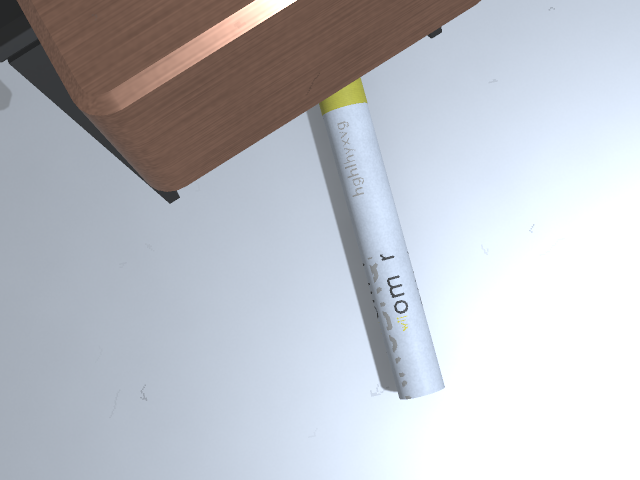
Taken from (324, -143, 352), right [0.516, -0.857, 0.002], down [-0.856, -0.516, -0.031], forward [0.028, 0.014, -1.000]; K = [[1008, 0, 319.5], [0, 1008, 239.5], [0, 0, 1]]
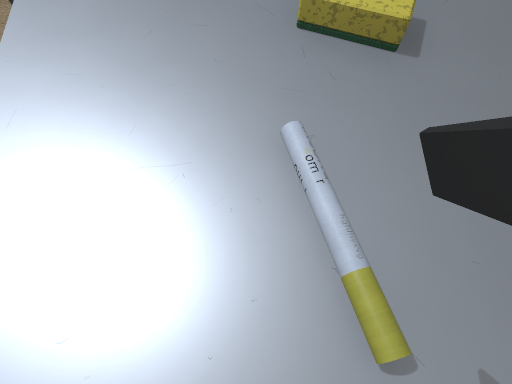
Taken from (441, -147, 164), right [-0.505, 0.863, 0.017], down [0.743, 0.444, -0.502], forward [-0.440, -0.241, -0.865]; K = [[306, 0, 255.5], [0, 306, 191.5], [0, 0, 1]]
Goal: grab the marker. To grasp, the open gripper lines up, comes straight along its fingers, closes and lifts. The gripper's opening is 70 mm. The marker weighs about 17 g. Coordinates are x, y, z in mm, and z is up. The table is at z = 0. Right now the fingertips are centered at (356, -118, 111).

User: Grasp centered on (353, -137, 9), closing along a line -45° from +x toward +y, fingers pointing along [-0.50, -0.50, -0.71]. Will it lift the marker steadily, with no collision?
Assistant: Yes.
